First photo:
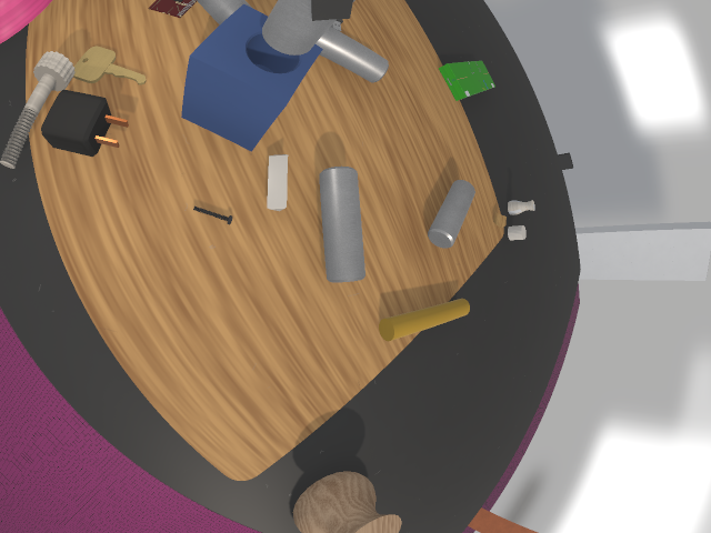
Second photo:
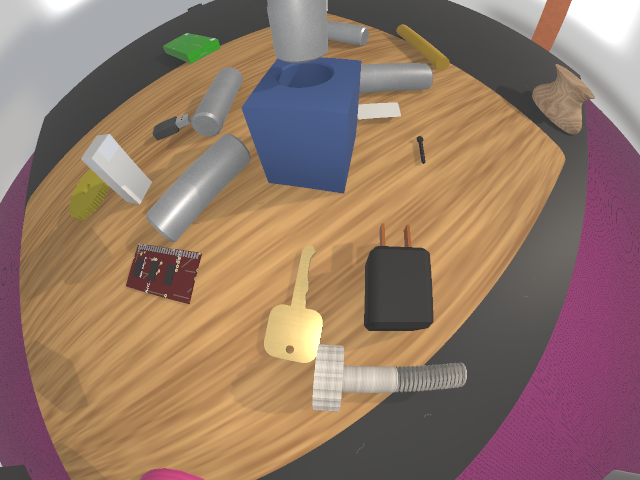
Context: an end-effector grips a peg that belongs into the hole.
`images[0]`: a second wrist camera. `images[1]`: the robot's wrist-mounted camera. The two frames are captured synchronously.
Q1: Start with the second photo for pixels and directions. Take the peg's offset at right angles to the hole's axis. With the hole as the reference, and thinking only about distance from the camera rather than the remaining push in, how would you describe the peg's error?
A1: Further from the camera than the target
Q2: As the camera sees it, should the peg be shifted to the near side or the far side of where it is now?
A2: the near side
